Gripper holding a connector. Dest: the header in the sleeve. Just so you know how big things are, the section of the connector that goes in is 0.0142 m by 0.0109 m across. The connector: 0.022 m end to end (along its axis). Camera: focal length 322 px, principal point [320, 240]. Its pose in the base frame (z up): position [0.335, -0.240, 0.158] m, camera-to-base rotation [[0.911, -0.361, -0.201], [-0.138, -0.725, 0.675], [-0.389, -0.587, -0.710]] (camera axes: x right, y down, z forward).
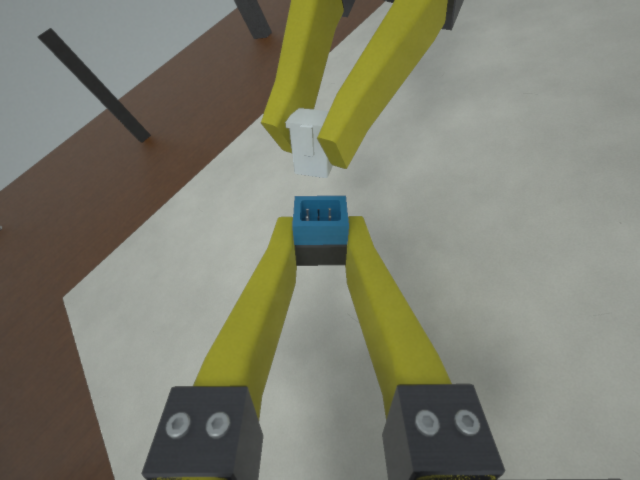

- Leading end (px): [314, 168]
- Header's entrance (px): [320, 210]
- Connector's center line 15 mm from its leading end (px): [312, 135]
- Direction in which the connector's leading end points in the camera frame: [0.03, 0.68, 0.73]
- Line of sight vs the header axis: 48°
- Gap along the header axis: 2.9 mm
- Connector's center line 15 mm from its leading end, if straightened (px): [313, 135]
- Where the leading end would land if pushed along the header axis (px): [314, 174]
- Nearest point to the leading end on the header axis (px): [320, 204]

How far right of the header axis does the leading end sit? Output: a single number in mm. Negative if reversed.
-2.1

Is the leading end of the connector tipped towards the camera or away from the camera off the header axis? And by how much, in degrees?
0°

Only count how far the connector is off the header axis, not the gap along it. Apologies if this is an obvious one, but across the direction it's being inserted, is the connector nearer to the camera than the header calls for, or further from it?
further

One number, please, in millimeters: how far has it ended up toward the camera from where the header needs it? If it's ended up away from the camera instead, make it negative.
-22.2 mm

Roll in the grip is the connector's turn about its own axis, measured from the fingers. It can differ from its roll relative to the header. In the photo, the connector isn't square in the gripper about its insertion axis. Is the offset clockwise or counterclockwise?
Counterclockwise

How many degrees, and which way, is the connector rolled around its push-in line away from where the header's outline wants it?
16° clockwise.

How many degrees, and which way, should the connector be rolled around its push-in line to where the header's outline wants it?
16° counterclockwise.

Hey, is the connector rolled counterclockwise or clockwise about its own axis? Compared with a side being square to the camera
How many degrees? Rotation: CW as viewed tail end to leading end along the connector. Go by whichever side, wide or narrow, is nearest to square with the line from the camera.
18° clockwise

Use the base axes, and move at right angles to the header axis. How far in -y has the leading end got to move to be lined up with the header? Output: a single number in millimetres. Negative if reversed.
22.3

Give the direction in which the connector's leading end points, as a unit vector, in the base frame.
[-0.36, 0.00, -0.93]

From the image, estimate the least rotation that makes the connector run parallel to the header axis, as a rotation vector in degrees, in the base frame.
[0, 1, 0]
